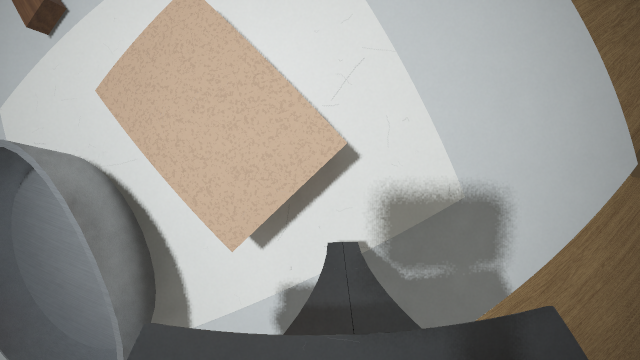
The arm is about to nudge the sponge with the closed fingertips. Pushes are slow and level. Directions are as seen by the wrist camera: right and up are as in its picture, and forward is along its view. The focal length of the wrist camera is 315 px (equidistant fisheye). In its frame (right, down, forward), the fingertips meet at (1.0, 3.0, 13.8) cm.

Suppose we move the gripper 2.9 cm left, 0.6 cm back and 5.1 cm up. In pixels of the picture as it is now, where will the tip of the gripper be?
(274, 129)

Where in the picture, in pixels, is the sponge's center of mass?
(213, 113)

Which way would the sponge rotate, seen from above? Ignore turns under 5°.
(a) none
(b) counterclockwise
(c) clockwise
b
